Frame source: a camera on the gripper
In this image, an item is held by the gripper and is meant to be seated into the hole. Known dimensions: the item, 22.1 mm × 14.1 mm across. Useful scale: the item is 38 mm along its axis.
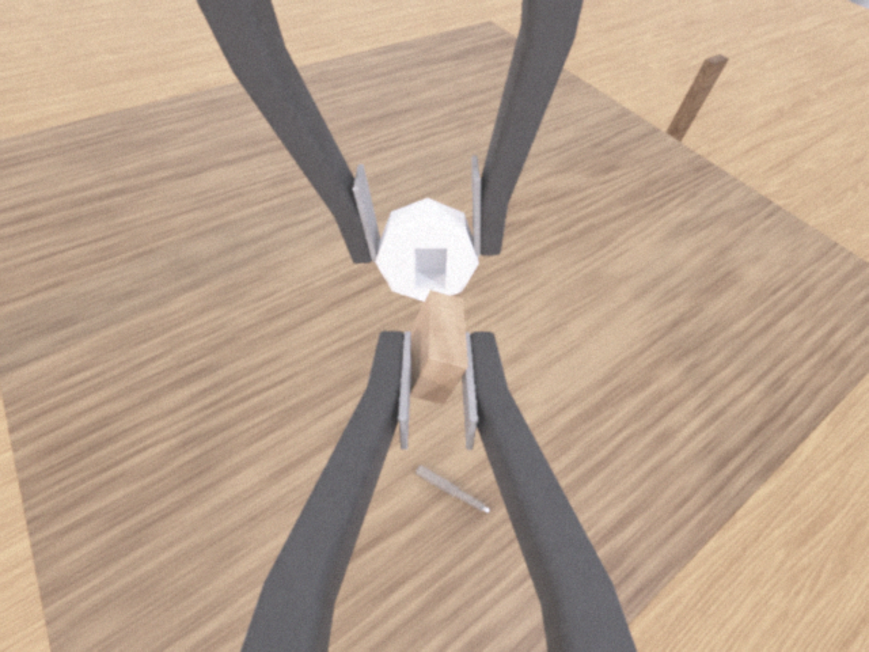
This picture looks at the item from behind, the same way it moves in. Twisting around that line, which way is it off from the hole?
Clockwise.
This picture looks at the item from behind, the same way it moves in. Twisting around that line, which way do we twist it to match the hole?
Counterclockwise.
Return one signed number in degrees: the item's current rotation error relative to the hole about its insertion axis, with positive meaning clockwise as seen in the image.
20
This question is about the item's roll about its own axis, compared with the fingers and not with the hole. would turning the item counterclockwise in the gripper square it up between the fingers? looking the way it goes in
yes
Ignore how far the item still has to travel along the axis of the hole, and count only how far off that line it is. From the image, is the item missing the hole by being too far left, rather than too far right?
No
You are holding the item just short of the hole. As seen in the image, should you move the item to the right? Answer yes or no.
No
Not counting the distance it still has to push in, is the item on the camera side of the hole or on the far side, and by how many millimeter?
On the far side, 4 mm.
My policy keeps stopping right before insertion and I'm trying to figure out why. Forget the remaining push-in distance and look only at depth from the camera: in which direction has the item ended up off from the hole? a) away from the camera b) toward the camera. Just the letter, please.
a
